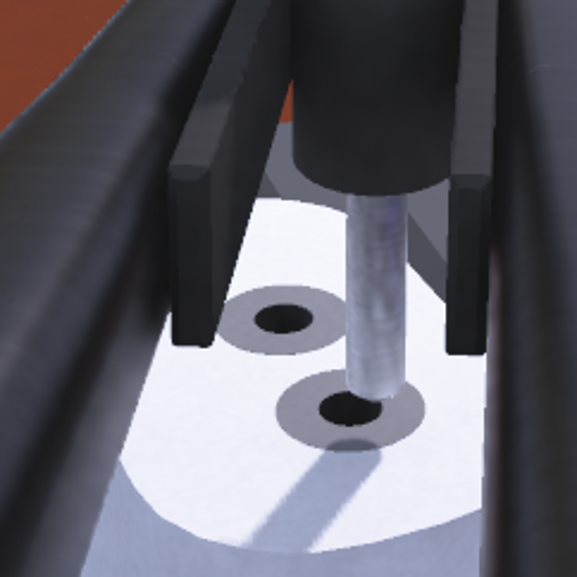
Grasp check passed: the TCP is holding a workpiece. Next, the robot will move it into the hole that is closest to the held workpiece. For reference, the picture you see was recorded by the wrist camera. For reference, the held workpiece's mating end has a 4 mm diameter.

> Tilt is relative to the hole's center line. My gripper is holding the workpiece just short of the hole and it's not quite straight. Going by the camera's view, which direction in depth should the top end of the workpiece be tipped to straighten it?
Away from the camera
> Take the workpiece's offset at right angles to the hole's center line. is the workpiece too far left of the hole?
no
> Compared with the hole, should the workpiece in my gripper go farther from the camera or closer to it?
It should go farther from the camera.
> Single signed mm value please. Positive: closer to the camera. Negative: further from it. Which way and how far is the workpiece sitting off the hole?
2.7
